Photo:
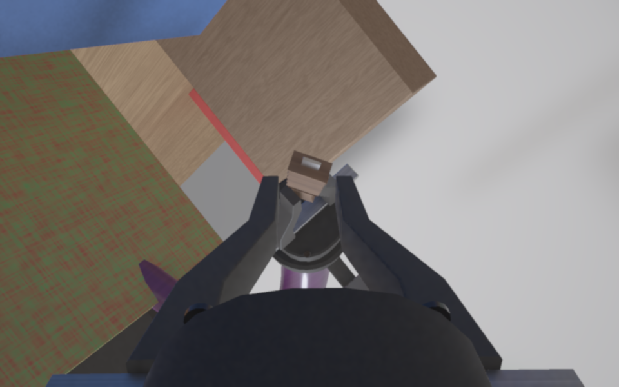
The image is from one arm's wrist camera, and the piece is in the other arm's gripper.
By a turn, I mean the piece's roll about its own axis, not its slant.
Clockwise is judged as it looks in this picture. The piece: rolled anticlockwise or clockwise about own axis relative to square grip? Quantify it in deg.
29° anticlockwise
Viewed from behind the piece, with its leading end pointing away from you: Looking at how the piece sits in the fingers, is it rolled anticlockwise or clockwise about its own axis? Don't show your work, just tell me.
Clockwise
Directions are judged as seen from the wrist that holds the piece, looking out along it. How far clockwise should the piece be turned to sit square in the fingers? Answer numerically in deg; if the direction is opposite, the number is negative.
-29
